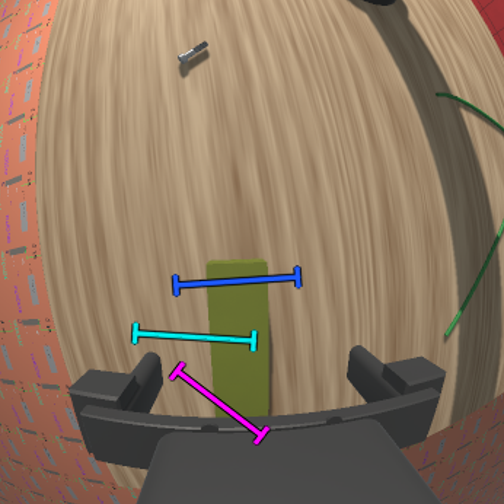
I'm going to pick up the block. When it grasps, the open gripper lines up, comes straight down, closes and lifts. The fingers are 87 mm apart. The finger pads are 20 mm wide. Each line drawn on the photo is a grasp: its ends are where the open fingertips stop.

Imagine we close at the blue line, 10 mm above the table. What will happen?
It's held firmly, and lifts cleanly.
